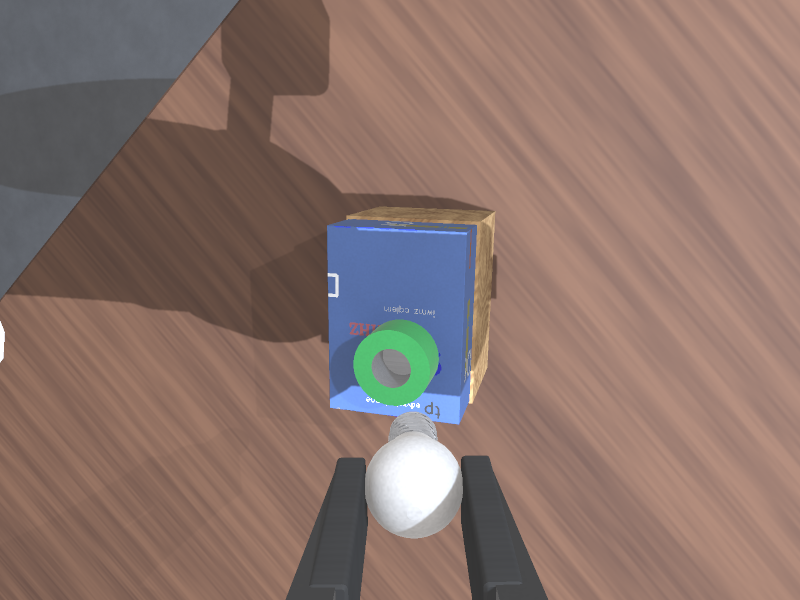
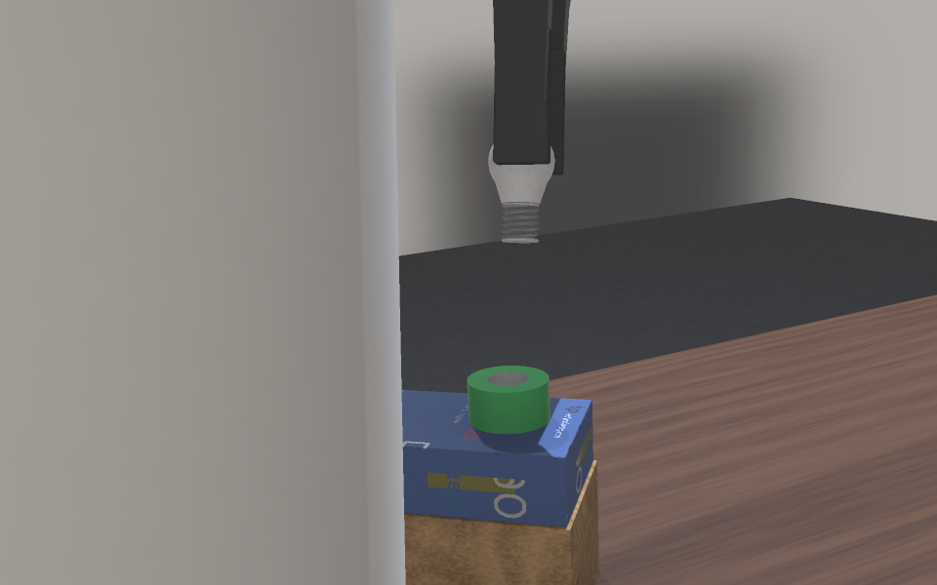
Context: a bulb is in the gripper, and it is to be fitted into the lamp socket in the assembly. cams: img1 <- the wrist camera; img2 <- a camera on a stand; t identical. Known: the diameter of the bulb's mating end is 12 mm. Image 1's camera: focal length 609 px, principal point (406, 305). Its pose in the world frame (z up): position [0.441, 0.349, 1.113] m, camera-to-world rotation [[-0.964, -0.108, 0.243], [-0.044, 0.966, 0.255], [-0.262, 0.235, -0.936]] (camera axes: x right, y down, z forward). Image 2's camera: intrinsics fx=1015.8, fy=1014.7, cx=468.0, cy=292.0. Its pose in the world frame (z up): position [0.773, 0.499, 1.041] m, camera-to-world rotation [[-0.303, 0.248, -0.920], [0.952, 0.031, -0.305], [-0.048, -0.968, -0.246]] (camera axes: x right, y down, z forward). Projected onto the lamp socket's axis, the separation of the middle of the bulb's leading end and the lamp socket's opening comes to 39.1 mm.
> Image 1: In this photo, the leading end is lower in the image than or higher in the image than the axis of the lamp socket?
Lower

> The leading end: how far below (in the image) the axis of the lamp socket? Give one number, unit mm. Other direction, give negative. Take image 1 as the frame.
1.5

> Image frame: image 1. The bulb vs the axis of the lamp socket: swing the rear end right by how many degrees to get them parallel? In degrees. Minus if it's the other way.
-15
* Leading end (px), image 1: (412, 432)
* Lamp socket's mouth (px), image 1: (391, 368)
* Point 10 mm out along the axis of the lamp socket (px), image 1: (381, 379)
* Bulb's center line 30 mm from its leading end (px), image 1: (414, 498)
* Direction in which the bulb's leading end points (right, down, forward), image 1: [0.00, -0.24, 0.97]
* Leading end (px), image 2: (520, 242)
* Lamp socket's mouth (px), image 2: (507, 378)
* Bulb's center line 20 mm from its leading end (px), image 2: (521, 178)
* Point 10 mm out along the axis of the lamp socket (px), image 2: (506, 347)
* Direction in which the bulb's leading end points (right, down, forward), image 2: [-0.02, 1.00, -0.01]
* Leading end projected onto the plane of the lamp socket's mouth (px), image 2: (524, 361)
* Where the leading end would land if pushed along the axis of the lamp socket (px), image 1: (444, 378)

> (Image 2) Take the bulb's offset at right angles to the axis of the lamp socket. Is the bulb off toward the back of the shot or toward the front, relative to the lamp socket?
Toward the back

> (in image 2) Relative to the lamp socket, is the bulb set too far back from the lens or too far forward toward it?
Too far back from the lens, 16.5 mm.
